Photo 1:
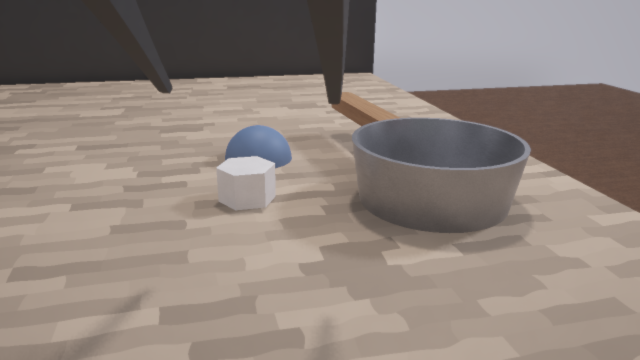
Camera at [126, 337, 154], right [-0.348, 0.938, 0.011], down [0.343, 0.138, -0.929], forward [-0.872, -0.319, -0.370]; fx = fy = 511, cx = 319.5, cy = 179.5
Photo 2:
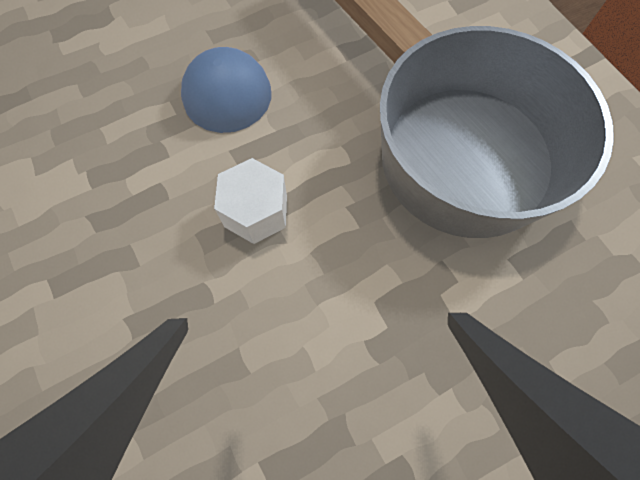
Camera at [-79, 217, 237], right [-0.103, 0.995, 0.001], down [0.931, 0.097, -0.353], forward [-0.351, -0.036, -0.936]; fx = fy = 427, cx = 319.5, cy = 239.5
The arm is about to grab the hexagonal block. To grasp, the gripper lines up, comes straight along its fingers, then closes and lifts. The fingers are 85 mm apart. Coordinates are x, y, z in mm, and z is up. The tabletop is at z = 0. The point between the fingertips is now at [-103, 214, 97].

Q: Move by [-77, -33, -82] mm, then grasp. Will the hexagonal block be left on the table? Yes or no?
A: No

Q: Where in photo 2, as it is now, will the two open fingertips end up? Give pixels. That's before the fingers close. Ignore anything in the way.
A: [201, 207] and [349, 204]

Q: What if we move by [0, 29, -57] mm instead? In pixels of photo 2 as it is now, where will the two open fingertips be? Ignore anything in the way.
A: [287, 351] and [476, 347]

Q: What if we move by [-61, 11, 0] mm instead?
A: [250, 165] and [476, 161]

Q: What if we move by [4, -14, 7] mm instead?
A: [135, 328] and [409, 322]

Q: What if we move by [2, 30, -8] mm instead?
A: [280, 342] and [530, 336]

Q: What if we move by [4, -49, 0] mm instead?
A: [38, 320] and [298, 315]

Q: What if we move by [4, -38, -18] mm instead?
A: [97, 331] and [329, 326]

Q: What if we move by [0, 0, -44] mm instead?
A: [217, 341] and [418, 336]
